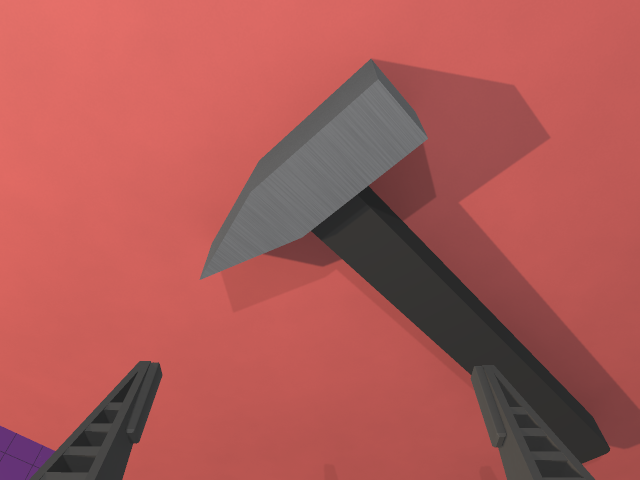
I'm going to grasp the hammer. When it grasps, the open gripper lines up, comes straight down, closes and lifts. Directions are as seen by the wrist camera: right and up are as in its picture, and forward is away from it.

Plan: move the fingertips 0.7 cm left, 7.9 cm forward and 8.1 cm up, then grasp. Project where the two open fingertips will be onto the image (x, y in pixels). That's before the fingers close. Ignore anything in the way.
(211, 102) and (390, 105)

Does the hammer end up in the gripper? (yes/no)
no
